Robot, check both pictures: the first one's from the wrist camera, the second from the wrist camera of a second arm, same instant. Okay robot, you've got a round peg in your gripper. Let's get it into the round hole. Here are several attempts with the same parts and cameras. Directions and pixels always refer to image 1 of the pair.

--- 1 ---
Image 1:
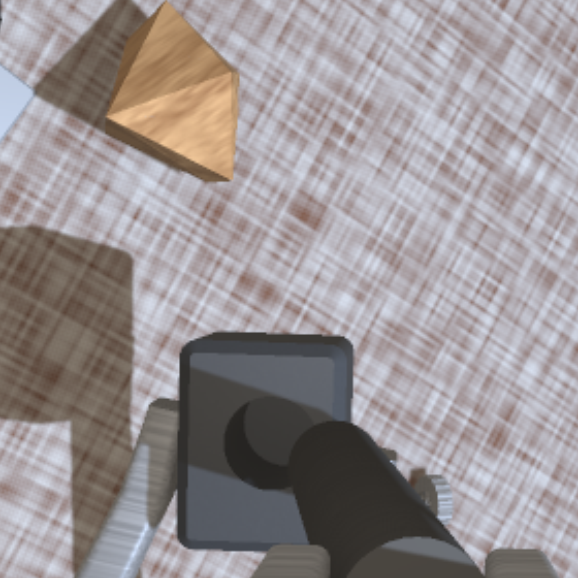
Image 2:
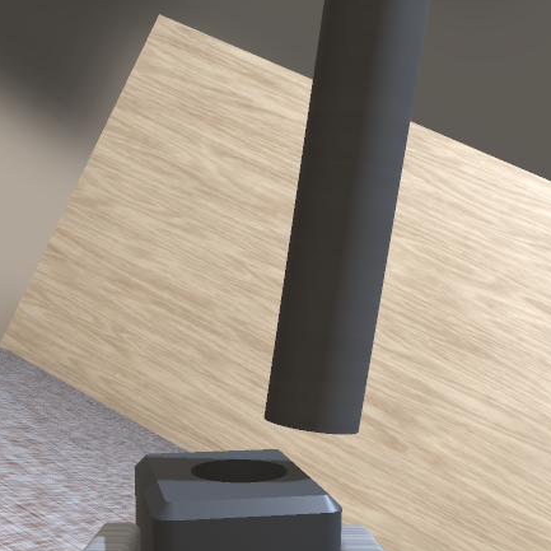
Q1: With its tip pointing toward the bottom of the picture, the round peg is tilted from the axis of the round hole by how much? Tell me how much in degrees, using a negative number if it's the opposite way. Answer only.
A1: 0
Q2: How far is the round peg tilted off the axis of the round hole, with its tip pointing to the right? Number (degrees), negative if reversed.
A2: -8
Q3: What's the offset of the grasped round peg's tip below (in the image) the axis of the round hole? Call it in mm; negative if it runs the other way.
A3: +2.9

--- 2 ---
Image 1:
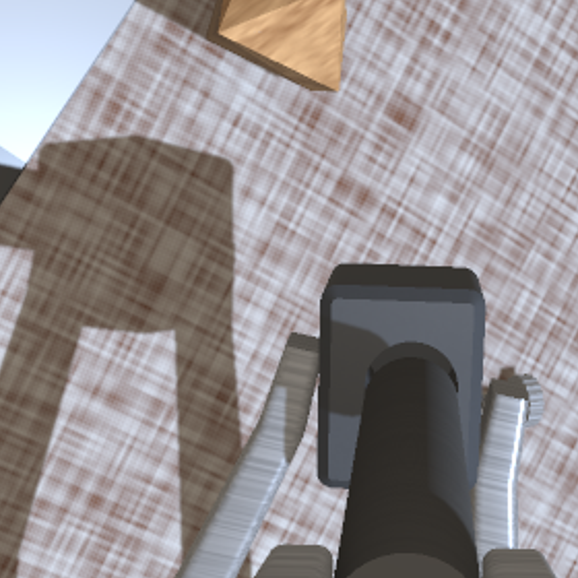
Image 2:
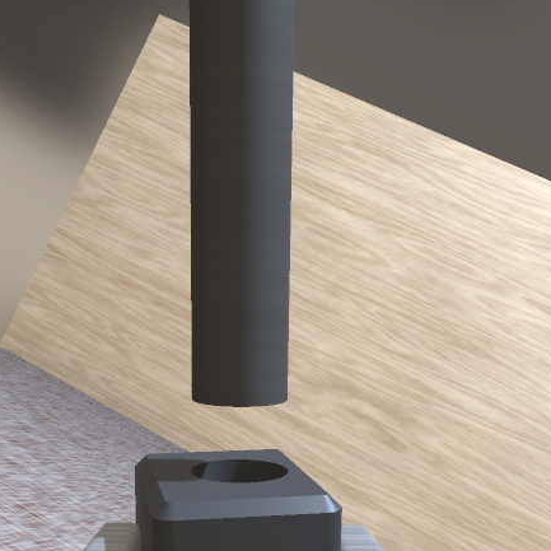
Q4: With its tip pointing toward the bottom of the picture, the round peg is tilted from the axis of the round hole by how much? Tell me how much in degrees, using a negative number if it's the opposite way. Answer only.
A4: 0
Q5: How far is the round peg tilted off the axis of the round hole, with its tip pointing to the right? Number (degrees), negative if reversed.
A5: 0
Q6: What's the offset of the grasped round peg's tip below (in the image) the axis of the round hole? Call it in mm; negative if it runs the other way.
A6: 0.0

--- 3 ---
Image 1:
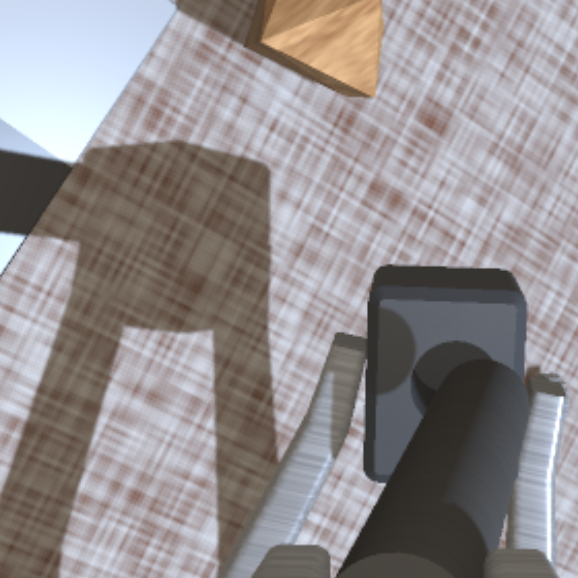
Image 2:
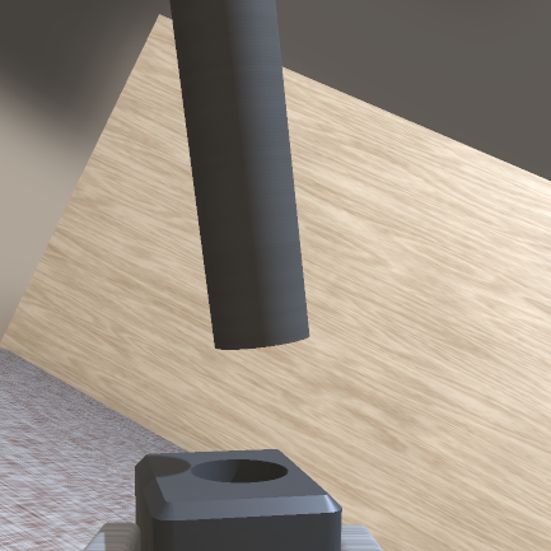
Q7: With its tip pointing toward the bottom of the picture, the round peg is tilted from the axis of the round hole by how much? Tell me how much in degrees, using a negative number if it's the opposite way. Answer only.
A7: 0
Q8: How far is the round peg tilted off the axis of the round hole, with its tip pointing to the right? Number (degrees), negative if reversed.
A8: +8
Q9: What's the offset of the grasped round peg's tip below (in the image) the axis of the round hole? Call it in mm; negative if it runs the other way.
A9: -1.2
